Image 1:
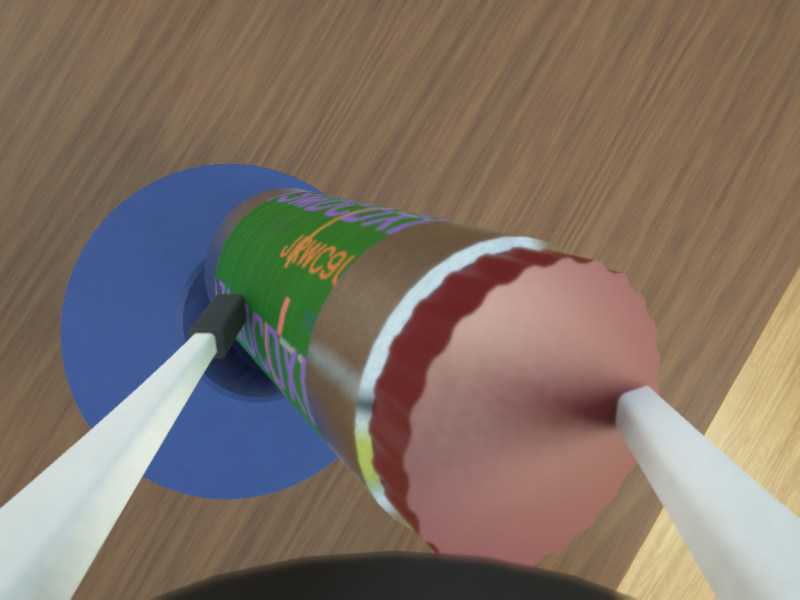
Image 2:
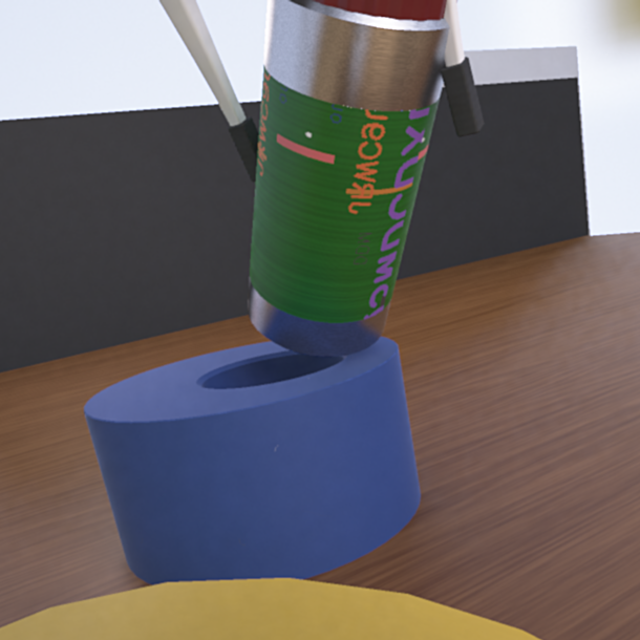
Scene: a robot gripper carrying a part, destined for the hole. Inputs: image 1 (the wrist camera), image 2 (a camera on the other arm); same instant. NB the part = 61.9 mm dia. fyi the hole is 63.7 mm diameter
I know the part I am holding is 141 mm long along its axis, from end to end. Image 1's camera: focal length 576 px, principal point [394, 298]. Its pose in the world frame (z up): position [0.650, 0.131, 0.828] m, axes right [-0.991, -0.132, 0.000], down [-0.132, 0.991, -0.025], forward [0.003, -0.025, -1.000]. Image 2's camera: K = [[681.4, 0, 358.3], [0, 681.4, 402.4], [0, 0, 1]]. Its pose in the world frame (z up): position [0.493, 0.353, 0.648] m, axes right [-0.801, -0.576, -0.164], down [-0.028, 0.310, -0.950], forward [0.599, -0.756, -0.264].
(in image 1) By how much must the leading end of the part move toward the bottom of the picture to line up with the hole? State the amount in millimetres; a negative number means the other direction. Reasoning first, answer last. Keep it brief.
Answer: Leading end at [286, 269], hole at [258, 320]
Gap along the axis ≈ 17.7 mm
Pushed straight in, it lands at [294, 273]
Its miss has a component of 47.4 px toward the top of the picture
Scale that way ≈ 2.42 px/mm
Offset = 47.4 / 2.42 = 19.6 mm
Answer: 19.6
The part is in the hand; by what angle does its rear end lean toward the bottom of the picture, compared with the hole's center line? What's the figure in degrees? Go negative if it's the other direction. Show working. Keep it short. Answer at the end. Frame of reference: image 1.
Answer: Leading end at [286, 269]
50 mm back along its center line: [339, 300]
If it were straight, that would be at [255, 257]
The difference has a component of 41.9 px toward the bottom of the picture
At about 3.3 px/mm, that's 41.9 / 3.3 = 12.7 mm
Its rear end leans asin(12.7 / 50) = 15° that way, so its leading end points toward the top of the picture
Answer: 15
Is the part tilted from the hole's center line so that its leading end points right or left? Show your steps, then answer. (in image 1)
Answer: Leading end at [286, 269]
50 mm back along its center line: [339, 300]
If it were straight, that would be at [255, 257]
The difference has a component of 80.0 px right
At about 3.31 px/mm, that's 80.0 / 3.31 = 24.2 mm
Its rear end leans asin(24.2 / 50) = 29° that way, so its leading end points left
Answer: left
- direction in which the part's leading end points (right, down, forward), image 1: [-0.48, -0.23, 0.84]
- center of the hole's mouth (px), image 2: [272, 366]
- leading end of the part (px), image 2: [316, 315]
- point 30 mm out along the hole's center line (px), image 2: [258, 299]
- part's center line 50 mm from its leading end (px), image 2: [332, 214]
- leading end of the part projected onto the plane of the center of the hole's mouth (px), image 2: [323, 353]
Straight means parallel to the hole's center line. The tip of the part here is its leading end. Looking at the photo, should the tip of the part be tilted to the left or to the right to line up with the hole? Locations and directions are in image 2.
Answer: To the right.
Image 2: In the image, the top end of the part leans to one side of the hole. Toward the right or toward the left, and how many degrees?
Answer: Toward the right, 14°
